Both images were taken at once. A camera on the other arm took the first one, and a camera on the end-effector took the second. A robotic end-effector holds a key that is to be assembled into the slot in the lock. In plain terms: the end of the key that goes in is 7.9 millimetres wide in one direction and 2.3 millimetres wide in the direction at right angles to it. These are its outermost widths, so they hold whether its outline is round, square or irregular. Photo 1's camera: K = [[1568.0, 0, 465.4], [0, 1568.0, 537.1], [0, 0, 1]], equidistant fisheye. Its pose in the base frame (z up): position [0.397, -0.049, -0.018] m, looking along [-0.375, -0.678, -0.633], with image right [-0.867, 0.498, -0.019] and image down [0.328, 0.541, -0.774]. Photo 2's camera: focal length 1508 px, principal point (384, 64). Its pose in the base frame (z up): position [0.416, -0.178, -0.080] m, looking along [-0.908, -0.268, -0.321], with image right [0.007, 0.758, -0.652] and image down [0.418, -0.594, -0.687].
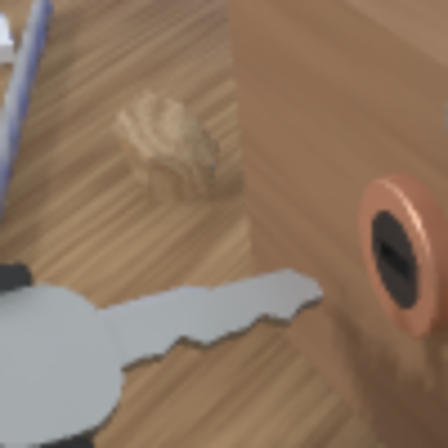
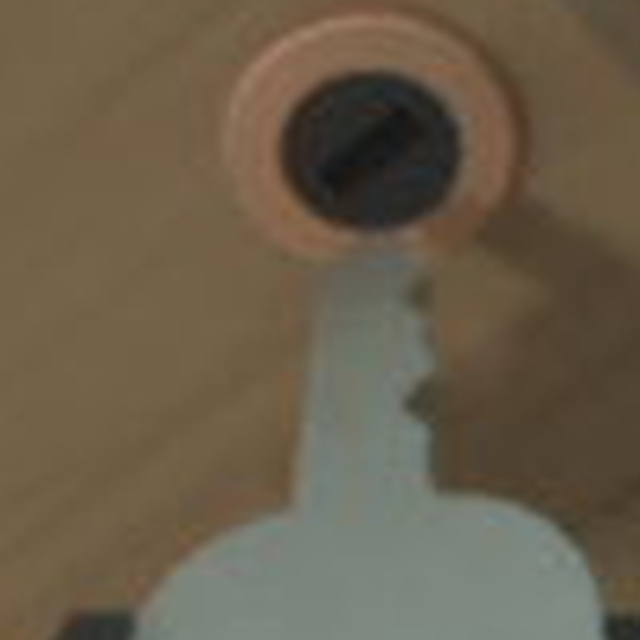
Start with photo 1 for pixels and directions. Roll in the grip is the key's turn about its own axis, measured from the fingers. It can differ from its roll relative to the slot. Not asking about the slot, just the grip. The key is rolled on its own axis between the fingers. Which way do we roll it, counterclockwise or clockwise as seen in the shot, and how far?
Clockwise, 9.9°

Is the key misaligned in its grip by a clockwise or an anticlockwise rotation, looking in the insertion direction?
Anticlockwise

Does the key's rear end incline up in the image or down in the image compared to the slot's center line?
up

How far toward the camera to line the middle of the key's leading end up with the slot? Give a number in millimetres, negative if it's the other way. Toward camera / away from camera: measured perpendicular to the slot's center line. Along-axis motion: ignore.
0.7

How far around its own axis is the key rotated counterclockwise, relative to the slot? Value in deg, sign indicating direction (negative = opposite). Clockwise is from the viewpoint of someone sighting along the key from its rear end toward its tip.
-31.5

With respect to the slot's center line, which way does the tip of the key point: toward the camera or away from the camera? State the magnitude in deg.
away, 1.3 deg

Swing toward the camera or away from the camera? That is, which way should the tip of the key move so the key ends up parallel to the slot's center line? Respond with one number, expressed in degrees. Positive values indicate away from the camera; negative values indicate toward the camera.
-1.3

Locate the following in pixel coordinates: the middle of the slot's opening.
(395, 260)

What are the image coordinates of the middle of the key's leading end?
(318, 292)

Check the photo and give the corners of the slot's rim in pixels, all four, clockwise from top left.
(379, 236), (409, 263), (410, 283), (380, 257)

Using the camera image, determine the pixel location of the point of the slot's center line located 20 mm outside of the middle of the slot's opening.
(257, 301)

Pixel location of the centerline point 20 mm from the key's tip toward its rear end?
(175, 330)

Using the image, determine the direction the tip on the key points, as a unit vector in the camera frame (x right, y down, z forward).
[0.87, -0.29, 0.40]

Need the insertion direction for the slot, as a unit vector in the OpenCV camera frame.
[0.87, -0.33, 0.38]

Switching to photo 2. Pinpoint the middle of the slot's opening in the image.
(370, 152)

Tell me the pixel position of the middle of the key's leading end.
(384, 245)

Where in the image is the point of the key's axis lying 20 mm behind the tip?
(375, 423)

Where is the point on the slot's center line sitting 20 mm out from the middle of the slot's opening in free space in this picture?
(370, 302)

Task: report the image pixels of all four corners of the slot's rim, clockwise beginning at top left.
(313, 172), (400, 104), (427, 133), (340, 199)

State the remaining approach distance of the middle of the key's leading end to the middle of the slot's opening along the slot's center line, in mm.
11.5 mm

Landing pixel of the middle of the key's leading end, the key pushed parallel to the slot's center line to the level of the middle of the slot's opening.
(383, 165)

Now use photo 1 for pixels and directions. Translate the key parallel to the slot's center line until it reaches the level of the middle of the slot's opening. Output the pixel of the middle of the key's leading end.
(395, 269)

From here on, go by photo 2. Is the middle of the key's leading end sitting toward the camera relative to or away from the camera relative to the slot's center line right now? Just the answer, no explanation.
away

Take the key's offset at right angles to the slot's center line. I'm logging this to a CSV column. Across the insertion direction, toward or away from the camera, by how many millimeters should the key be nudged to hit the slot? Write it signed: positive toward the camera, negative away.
1.1

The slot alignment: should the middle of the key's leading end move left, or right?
left

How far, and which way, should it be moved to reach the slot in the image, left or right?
1.0 mm left
